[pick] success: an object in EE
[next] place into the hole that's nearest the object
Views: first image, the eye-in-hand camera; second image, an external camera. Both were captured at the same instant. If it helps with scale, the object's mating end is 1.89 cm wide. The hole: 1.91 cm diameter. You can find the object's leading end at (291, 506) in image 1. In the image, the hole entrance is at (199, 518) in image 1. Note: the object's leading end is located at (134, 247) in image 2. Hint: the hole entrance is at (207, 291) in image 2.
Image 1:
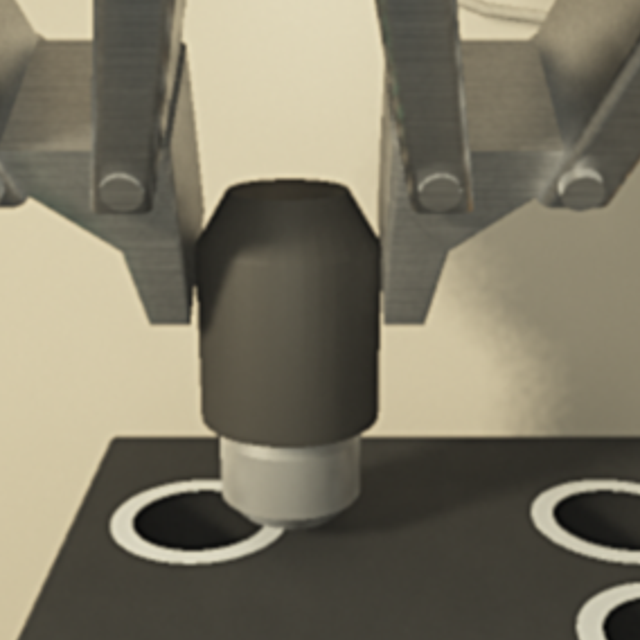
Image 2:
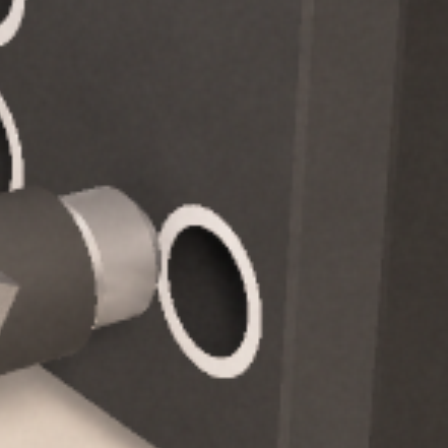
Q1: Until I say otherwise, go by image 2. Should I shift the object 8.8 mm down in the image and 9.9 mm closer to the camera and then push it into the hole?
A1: Yes. It's already straight, so go ahead.
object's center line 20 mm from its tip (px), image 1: (289, 370)
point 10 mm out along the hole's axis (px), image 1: (197, 454)
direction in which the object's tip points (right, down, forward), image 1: [0.00, 0.95, 0.33]
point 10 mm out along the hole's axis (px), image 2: (146, 309)
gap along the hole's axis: 3.2 mm
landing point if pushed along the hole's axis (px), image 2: (153, 241)
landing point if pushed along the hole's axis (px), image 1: (291, 527)
